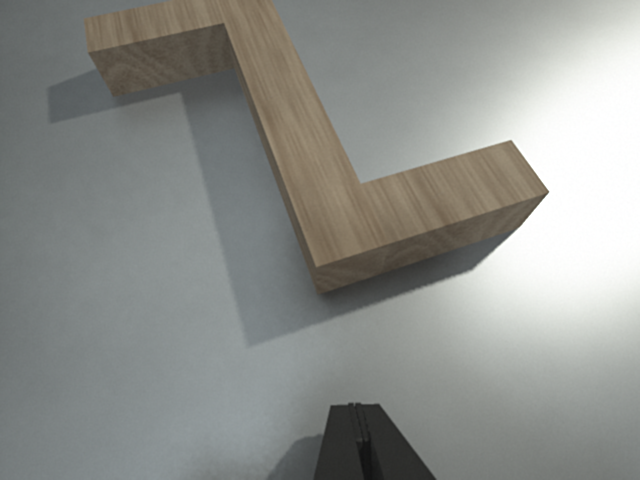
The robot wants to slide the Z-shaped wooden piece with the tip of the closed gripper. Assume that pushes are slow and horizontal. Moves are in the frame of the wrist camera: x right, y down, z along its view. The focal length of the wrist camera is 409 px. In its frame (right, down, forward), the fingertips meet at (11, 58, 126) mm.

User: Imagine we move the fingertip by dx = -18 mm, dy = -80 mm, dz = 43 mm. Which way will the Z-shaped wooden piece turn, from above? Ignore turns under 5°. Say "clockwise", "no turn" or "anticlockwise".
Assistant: no turn

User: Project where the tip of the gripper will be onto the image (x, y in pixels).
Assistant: (301, 186)

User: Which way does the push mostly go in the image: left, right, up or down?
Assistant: up

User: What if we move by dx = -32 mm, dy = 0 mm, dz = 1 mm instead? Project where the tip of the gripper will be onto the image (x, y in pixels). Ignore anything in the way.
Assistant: (251, 426)

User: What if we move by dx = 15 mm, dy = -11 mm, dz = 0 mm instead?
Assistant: (404, 393)
